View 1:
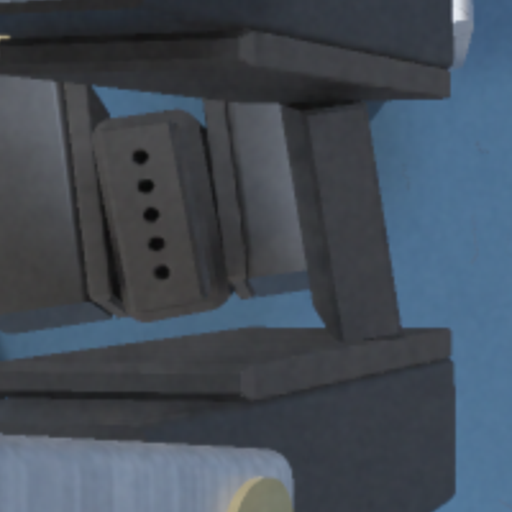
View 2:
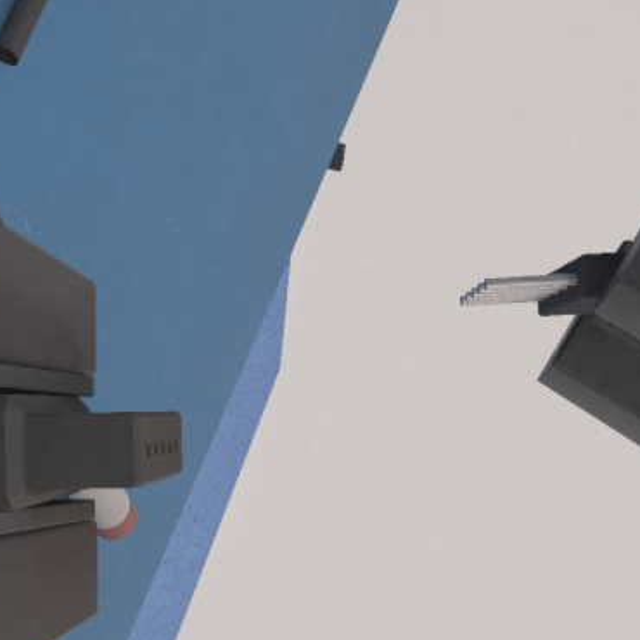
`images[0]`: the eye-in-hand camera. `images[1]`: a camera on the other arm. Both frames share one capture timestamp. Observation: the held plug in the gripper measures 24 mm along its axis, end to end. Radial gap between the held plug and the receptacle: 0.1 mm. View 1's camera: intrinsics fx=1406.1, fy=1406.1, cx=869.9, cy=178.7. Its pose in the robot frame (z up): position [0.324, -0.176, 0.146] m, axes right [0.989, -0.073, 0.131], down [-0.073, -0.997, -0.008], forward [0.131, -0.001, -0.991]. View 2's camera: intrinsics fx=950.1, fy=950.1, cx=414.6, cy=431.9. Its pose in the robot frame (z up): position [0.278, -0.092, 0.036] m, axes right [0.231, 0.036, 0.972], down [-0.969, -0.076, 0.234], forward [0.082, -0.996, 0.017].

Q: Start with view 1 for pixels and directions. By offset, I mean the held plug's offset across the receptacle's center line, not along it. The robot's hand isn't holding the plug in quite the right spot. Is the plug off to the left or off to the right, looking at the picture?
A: It's off to the right.
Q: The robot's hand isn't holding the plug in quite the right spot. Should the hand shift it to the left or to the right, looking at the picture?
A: It should shift it to the left.
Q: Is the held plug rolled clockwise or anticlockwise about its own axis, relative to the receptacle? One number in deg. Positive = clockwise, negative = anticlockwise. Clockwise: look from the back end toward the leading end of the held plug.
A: 1
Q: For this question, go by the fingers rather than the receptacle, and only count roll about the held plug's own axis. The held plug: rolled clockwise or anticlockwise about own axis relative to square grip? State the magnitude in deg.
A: Anticlockwise, 9 degrees
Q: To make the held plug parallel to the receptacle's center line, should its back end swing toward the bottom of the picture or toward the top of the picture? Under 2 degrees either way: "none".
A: Up
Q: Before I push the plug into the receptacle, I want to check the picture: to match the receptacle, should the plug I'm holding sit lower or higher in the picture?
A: lower
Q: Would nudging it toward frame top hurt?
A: Yes
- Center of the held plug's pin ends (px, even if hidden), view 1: x=313, y=192
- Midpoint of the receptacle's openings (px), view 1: x=151, y=214
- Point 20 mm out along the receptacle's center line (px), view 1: x=124, y=213
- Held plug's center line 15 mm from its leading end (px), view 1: x=335, y=211
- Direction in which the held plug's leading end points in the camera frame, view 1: [-0.45, -0.07, 0.89]
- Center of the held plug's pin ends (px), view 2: x=472, y=293
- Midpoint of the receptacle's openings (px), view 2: x=163, y=446
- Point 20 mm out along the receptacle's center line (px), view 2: x=395, y=441
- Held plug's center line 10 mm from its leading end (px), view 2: x=582, y=286
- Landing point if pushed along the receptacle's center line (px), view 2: x=161, y=297
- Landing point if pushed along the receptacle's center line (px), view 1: x=311, y=198
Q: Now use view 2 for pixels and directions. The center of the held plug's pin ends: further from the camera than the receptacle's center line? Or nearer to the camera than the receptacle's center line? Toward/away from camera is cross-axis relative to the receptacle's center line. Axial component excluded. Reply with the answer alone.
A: Further
